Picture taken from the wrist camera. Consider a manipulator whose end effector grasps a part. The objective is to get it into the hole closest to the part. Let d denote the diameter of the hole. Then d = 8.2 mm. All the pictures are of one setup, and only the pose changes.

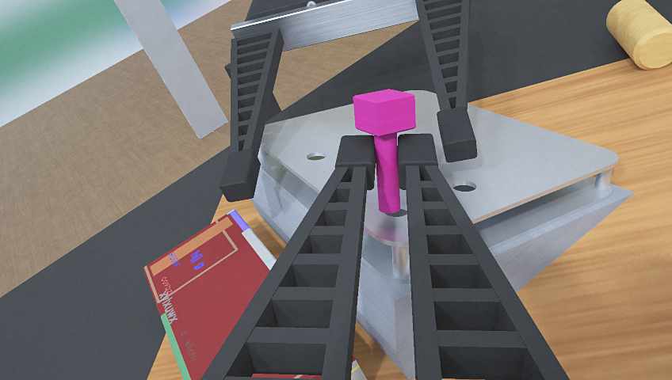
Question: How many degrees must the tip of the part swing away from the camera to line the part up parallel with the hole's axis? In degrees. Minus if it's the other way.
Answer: 5

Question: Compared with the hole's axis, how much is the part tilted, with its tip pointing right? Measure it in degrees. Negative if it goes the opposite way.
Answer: 1

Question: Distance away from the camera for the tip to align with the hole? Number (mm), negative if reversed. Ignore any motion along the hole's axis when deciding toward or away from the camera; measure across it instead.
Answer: 4

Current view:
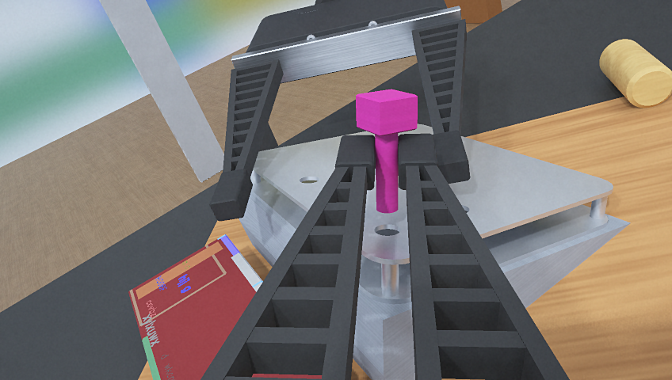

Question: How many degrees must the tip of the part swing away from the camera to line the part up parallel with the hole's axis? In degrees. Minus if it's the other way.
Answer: 0

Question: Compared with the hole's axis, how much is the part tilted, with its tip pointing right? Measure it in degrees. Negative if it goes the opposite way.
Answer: 0

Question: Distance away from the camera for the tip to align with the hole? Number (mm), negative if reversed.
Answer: 0

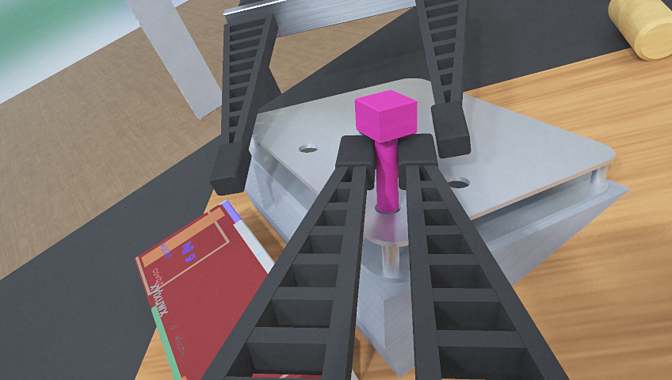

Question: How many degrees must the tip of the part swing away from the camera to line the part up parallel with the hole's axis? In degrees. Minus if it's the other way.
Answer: 0

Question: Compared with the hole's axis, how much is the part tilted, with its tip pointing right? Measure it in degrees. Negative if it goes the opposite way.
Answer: 0

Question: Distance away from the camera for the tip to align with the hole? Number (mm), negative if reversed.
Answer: 0
